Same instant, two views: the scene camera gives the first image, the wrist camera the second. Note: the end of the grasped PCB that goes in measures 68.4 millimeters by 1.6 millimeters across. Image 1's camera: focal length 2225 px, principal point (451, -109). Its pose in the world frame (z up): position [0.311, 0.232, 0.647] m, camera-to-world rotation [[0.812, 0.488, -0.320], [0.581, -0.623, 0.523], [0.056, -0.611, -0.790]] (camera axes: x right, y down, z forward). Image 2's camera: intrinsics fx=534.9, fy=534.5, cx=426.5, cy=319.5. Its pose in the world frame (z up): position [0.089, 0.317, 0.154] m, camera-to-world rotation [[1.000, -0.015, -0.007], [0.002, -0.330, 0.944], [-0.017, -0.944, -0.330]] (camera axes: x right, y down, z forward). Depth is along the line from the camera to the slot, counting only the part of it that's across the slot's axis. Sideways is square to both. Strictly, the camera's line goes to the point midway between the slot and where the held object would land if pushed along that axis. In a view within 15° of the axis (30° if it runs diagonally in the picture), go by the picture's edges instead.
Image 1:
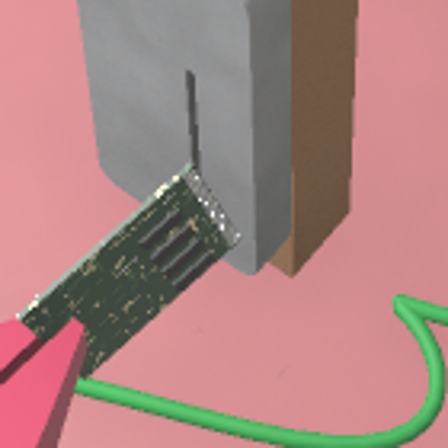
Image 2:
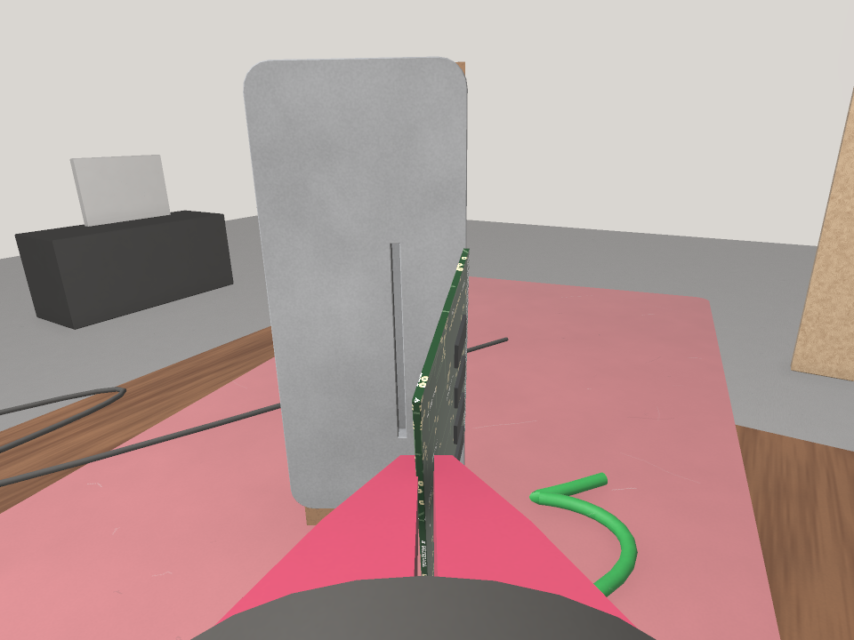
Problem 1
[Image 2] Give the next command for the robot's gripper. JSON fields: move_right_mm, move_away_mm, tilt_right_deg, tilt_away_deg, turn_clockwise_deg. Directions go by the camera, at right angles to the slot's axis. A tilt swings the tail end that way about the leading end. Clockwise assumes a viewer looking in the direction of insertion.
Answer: {"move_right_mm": -21.0, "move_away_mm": 5.1, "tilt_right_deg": 12, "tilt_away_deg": -15, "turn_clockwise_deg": -1}
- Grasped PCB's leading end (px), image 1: (217, 202)
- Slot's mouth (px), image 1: (194, 137)
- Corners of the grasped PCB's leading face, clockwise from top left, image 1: (191, 163), (195, 167), (240, 238), (237, 234)
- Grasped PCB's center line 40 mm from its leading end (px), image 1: (108, 298)
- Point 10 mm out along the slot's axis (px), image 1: (171, 160)
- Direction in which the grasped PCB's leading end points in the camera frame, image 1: [0.73, -0.64, 0.22]
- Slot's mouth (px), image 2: (398, 346)
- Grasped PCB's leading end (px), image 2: (464, 349)
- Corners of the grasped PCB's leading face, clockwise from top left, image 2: (463, 252), (469, 252), (465, 426), (460, 425)
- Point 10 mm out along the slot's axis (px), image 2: (397, 358)
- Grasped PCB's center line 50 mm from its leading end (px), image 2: (431, 479)
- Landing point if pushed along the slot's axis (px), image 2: (461, 331)
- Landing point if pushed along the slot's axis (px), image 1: (250, 166)
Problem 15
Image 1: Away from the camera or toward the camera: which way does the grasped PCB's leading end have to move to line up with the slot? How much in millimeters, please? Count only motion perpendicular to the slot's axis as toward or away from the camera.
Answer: Away, 12.4 mm
